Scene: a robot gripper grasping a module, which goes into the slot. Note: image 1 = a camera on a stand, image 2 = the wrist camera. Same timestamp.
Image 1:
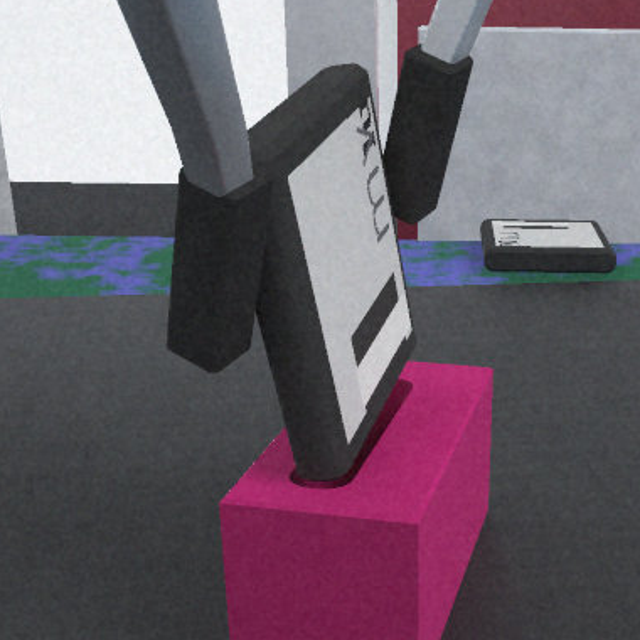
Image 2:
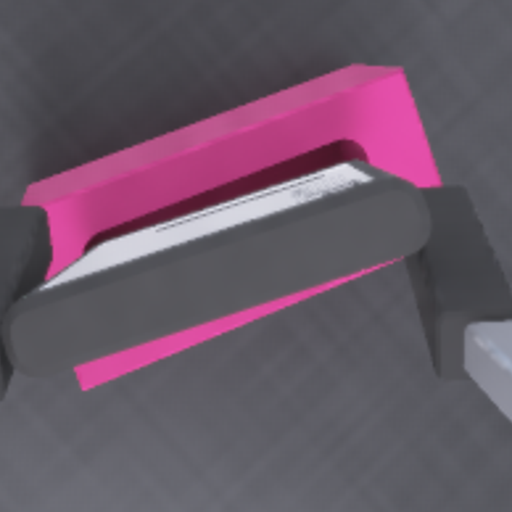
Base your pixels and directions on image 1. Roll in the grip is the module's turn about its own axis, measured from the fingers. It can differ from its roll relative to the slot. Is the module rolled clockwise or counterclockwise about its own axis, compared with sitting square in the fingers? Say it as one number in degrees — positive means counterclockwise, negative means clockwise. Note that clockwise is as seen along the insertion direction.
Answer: 15

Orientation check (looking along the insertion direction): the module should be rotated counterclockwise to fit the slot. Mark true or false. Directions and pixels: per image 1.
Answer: True

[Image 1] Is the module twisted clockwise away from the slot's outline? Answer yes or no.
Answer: Yes

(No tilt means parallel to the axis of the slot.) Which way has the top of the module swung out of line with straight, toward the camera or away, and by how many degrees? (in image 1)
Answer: Toward the camera, 6°

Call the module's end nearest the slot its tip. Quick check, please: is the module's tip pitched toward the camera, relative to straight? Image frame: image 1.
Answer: No

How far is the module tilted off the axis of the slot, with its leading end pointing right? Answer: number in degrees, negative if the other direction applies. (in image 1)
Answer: 10

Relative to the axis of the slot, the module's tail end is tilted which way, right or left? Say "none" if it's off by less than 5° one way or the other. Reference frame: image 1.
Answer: left

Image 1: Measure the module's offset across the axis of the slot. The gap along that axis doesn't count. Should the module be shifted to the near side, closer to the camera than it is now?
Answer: No

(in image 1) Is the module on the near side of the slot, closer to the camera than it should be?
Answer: Yes
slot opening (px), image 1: (357, 426)
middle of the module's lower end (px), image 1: (363, 407)
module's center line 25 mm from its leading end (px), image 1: (335, 278)
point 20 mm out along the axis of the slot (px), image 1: (355, 320)
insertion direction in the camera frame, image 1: [-0.02, 0.91, 0.42]
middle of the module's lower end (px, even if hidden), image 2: (234, 227)
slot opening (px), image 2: (231, 214)
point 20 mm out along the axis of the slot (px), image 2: (250, 236)
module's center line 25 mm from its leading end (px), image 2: (227, 245)
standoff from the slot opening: 4 mm
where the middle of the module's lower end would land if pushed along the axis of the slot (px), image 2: (230, 222)
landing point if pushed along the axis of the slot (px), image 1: (363, 428)

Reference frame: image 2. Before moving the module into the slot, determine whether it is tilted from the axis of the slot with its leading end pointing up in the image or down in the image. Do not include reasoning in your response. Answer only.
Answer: down

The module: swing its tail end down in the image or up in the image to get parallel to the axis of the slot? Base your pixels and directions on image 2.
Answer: down
